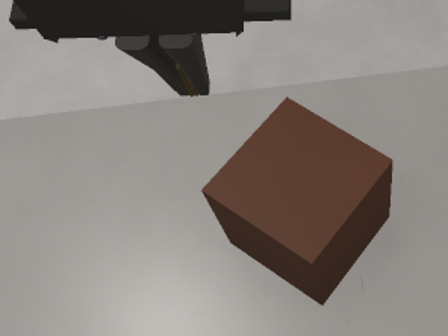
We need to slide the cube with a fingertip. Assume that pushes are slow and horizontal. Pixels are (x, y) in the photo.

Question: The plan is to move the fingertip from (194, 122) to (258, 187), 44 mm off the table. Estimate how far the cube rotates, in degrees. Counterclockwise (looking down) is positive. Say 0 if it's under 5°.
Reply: 16
